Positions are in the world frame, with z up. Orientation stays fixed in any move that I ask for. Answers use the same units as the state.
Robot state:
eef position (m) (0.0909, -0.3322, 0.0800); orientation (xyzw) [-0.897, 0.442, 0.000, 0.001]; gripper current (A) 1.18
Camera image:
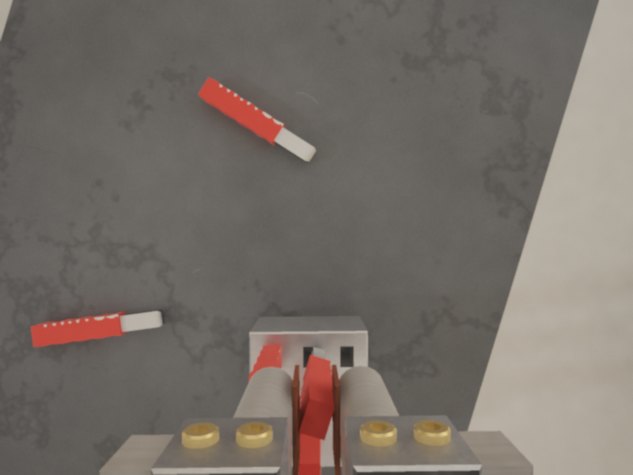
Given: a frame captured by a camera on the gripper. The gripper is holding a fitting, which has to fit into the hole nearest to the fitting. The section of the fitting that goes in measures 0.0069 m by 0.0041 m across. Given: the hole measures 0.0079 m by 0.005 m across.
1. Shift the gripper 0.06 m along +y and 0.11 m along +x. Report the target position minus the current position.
(0.1100, 0.0600, 0.0000)
